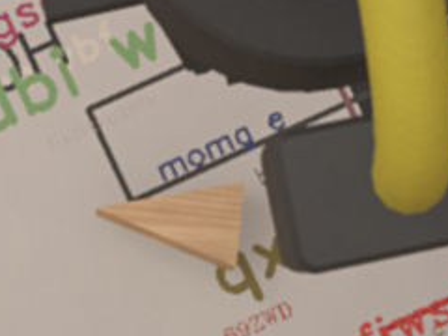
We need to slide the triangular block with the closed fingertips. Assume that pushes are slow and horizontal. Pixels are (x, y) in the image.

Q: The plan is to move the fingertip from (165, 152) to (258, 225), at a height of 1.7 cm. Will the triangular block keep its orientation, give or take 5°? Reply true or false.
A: false

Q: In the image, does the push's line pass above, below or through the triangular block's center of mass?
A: Above it

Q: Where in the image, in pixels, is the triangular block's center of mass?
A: (190, 222)

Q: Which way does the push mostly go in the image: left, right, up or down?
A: right
